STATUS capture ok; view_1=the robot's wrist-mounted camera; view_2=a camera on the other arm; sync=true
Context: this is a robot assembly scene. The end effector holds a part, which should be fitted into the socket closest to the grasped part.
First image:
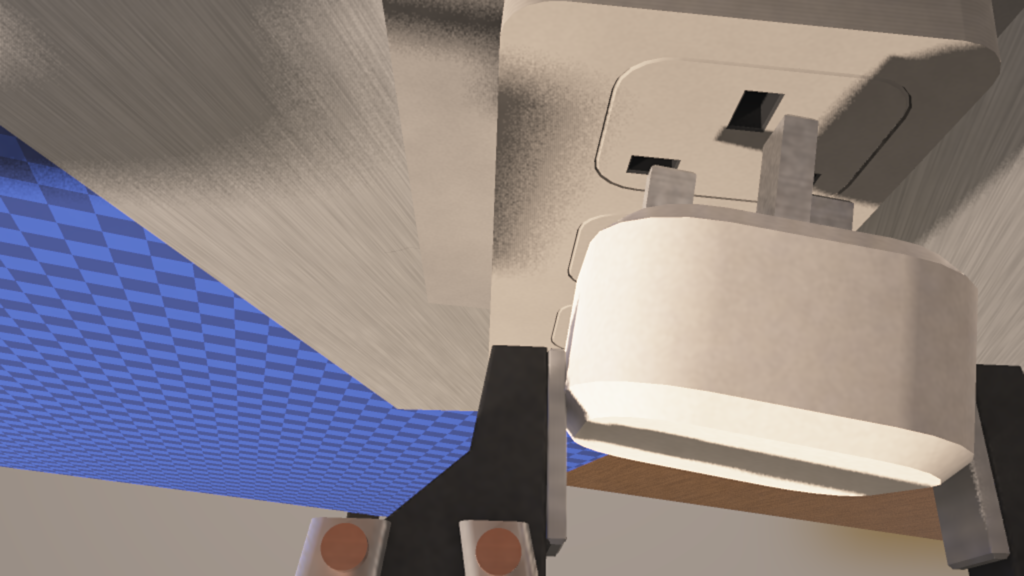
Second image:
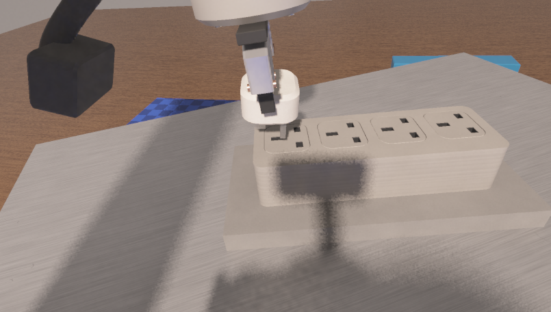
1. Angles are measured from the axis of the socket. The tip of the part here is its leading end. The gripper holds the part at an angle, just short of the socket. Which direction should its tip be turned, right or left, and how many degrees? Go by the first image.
Left, 6 degrees

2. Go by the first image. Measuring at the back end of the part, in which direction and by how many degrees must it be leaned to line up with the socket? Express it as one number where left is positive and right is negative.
-6°

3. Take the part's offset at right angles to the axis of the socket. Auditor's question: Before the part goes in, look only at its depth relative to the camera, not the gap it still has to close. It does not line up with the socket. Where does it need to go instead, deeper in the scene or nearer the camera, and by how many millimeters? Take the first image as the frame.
Deeper in the scene, 11 mm

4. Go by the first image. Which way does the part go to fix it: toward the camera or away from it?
Away from the camera, 11 mm.

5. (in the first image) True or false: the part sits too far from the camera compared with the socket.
False

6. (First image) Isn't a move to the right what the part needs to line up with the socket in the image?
No

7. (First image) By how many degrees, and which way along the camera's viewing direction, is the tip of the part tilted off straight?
3° toward the camera

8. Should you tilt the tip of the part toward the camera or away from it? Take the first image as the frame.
away

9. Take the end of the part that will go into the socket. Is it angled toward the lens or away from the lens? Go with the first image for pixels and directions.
Toward the lens
